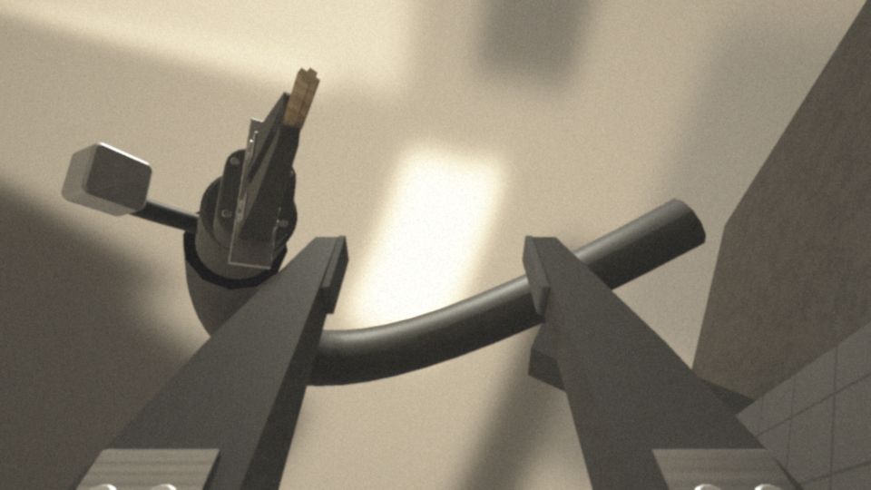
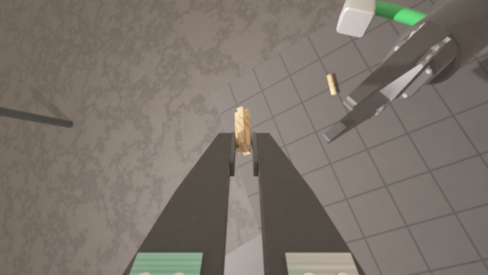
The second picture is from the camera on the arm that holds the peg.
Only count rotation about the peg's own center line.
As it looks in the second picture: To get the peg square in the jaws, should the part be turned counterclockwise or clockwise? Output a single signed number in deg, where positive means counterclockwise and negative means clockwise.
-22

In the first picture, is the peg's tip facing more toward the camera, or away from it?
Toward

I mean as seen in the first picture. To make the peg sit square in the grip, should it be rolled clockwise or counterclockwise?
Counterclockwise

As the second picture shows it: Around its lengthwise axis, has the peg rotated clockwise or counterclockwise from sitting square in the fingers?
Counterclockwise
